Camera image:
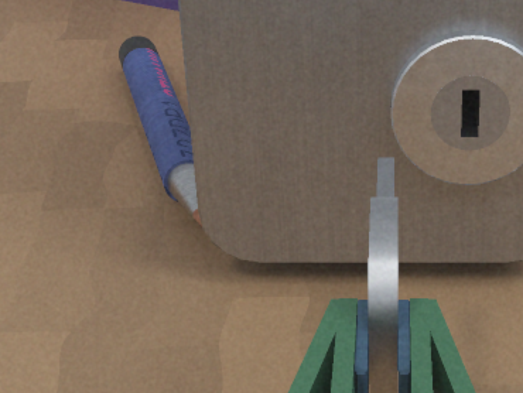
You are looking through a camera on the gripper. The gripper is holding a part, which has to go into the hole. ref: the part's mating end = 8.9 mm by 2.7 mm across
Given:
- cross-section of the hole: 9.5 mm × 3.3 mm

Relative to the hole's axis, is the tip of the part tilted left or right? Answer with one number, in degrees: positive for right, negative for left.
0
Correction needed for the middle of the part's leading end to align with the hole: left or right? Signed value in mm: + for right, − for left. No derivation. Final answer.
15
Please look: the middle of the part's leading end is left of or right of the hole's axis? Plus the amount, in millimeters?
15 mm left
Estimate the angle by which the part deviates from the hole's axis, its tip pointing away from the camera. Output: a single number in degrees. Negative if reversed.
0
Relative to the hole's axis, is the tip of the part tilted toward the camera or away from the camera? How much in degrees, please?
0°
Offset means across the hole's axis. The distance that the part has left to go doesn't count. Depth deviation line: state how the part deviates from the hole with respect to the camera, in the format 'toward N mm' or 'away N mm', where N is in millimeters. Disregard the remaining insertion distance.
toward 2 mm
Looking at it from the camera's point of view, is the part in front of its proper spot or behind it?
front
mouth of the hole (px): (470, 113)
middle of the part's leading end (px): (386, 174)
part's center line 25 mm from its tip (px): (385, 246)
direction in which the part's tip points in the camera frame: [0.00, -0.55, 0.83]
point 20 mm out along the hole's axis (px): (476, 159)
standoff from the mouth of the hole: 28 mm
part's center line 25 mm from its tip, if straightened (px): (385, 246)
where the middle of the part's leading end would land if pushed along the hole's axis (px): (387, 108)
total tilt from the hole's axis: 0°
